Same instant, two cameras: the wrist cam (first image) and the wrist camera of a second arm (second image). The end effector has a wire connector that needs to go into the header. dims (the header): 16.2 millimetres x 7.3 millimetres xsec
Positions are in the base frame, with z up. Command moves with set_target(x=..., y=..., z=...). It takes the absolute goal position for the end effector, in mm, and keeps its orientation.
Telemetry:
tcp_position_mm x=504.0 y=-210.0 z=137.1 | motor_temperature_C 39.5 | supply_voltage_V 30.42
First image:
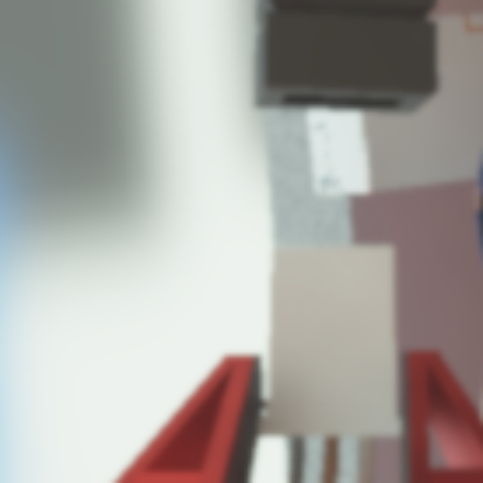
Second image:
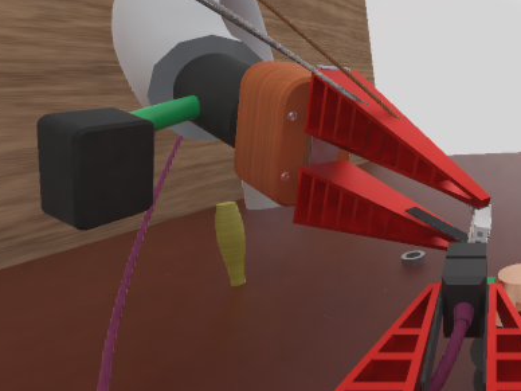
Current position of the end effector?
x=504.0 y=-210.0 z=137.1

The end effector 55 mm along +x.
set_target(x=559.0, y=-210.0, z=137.1)
